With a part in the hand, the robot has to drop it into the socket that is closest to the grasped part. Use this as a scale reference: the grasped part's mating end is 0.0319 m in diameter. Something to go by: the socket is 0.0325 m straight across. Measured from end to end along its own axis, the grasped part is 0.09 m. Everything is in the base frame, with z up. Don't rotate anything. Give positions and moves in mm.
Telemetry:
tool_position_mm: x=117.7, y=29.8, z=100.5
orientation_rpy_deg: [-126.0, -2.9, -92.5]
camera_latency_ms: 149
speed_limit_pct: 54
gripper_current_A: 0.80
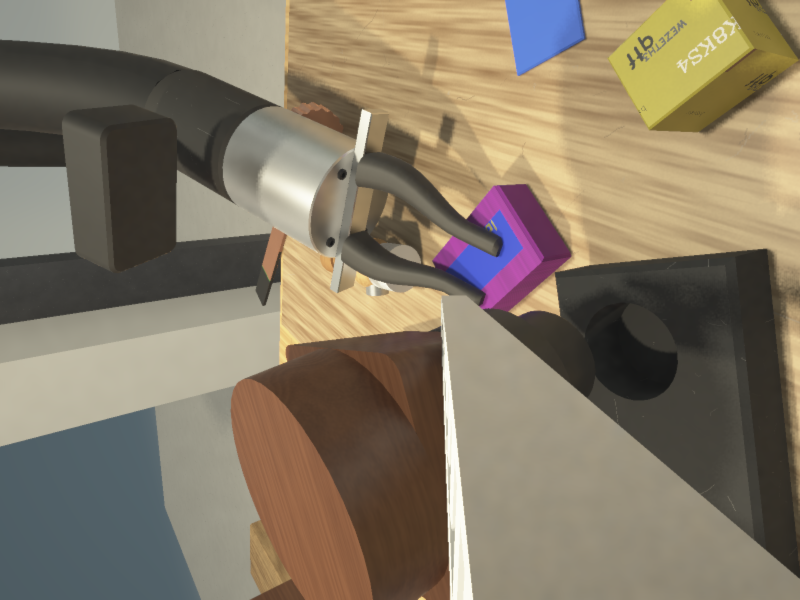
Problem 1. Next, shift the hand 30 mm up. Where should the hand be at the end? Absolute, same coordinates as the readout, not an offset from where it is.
x=117.7, y=29.8, z=130.5

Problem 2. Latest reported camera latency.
149 ms

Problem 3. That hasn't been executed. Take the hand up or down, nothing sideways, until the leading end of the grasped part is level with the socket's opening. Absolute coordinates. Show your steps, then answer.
Now at x=117.7, y=29.8, z=100.5
Move by x=0.0, y=0.0, z=-26.7
x: 117.7 + 0.0 = 117.7
y: 29.8 + 0.0 = 29.8
z: 100.5 - 26.7 = 73.8
=> x=117.7, y=29.8, z=73.8
